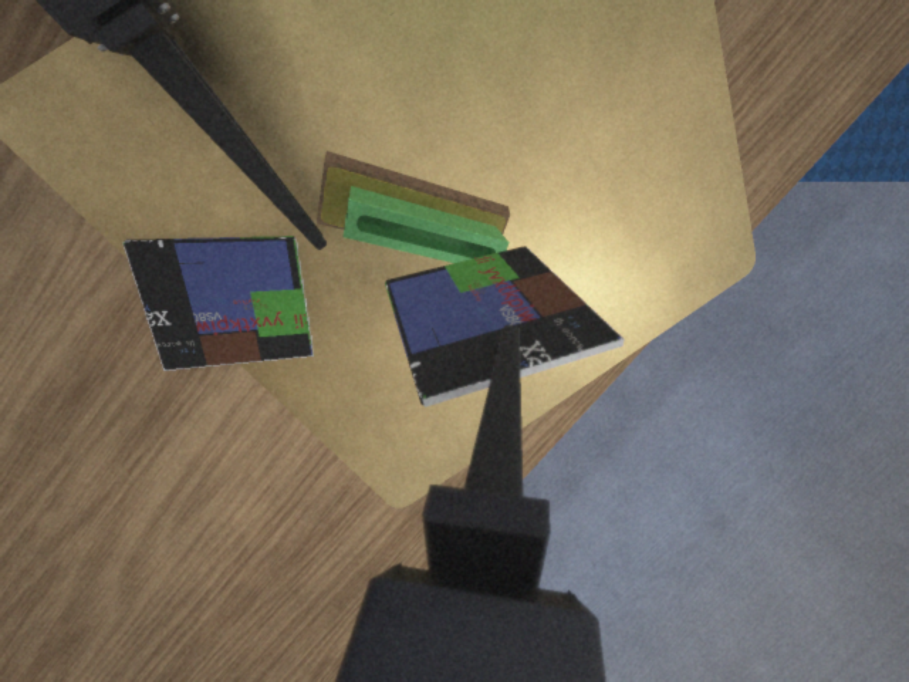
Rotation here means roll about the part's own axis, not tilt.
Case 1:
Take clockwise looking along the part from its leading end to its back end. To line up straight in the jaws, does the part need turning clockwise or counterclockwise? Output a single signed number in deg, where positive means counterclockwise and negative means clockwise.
7

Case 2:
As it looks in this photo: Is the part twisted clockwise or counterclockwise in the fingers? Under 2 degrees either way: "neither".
Counterclockwise

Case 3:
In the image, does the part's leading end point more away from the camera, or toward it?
Away
